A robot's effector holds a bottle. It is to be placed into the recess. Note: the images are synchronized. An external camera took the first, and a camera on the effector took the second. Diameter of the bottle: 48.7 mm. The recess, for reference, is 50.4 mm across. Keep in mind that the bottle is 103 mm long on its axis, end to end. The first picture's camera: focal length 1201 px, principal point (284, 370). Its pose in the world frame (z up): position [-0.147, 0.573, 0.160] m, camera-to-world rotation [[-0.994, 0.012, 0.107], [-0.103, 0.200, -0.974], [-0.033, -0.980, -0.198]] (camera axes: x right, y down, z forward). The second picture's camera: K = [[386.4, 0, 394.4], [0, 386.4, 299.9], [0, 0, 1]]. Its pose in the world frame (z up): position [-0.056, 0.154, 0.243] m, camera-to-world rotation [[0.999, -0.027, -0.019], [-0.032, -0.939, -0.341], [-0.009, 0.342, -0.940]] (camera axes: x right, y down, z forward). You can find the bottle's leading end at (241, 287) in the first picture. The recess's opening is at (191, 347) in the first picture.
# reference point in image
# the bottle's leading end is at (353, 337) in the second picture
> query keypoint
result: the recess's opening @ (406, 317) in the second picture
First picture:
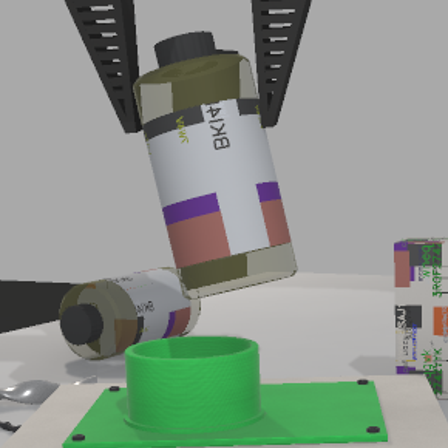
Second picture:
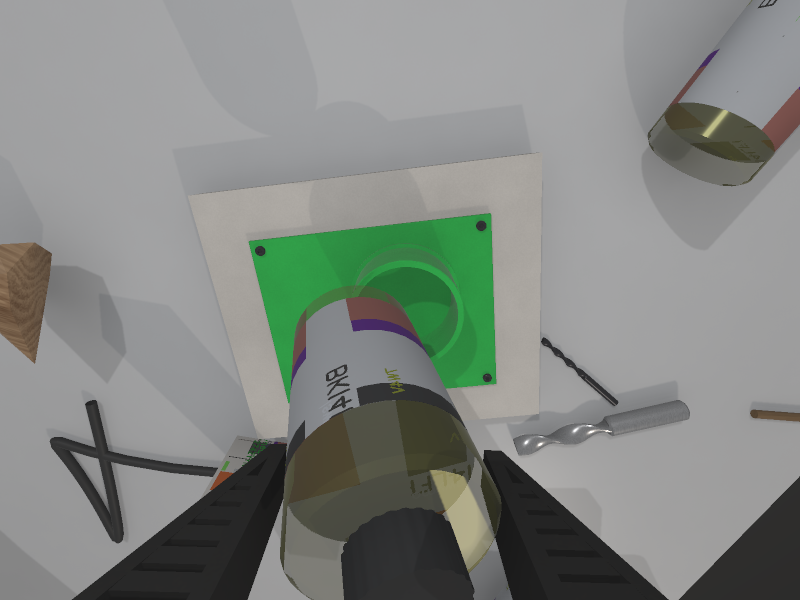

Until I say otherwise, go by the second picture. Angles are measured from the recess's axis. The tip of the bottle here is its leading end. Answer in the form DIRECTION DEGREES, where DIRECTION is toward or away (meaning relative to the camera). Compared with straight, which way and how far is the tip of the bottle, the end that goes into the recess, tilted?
toward 3

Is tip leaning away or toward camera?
toward

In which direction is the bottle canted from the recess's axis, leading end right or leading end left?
left
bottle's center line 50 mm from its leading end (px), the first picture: (213, 168)
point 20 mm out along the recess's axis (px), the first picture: (189, 300)
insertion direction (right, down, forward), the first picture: [0.03, 0.98, 0.20]
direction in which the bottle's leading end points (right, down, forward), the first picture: [0.23, 0.97, 0.09]
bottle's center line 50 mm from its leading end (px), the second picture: (370, 417)
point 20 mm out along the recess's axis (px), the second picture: (406, 335)
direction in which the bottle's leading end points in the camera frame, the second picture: [-0.20, -0.41, 0.89]
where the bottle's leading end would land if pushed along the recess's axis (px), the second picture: (359, 314)
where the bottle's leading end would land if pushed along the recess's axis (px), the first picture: (243, 347)
